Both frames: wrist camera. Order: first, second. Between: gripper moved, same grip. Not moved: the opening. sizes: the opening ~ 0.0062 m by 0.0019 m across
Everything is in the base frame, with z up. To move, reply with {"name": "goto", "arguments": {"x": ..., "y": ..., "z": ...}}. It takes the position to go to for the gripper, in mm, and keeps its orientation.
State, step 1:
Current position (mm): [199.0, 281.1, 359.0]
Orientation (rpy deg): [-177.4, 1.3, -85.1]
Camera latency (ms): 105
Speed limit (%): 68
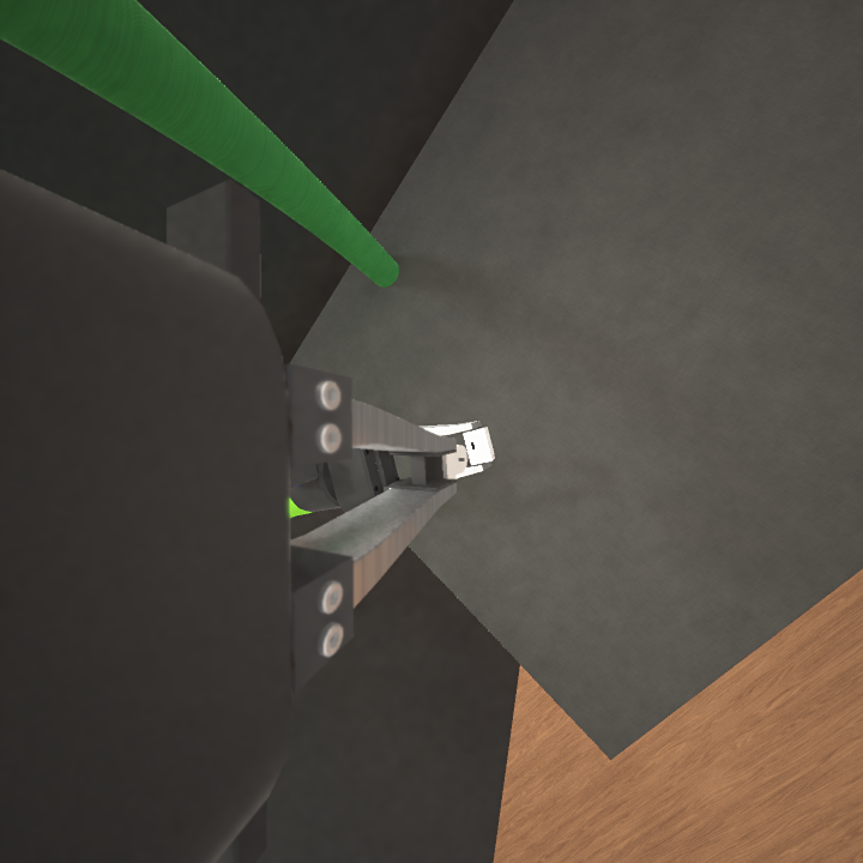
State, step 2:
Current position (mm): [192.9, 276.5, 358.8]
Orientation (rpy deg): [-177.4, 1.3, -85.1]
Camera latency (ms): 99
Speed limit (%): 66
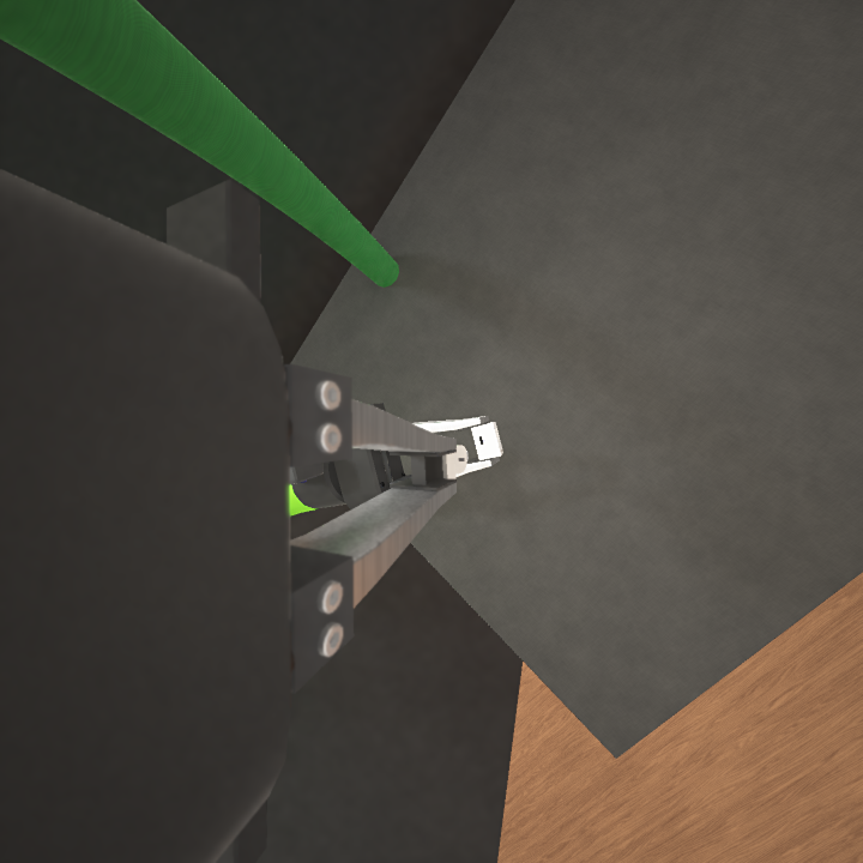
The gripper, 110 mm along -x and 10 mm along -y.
{"name": "goto", "arguments": {"x": 82.9, "y": 266.5, "z": 358.8}}
